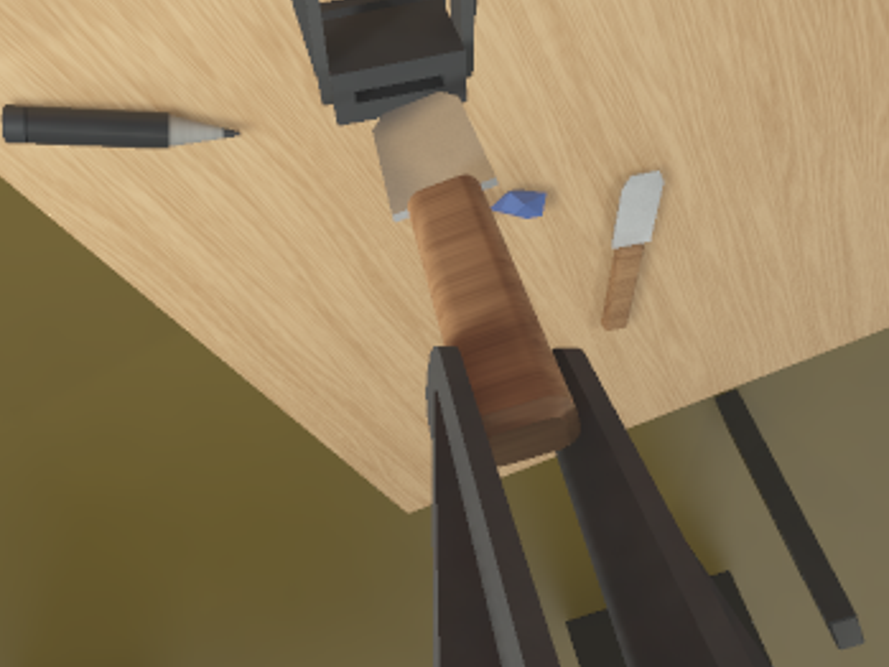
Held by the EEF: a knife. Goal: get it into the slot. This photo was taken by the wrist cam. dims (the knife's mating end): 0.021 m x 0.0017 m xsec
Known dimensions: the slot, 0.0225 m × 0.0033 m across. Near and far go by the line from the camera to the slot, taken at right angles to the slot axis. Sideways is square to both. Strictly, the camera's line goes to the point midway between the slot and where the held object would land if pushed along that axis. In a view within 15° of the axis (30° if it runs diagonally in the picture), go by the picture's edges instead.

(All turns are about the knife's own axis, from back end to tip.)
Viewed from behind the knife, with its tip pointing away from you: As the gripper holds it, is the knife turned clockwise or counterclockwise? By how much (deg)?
Counterclockwise, 23.6°

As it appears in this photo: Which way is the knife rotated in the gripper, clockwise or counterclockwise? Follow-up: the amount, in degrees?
Counterclockwise, 23.6°

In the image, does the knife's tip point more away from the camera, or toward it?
Away

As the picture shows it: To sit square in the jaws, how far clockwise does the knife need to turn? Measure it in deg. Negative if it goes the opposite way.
23.6
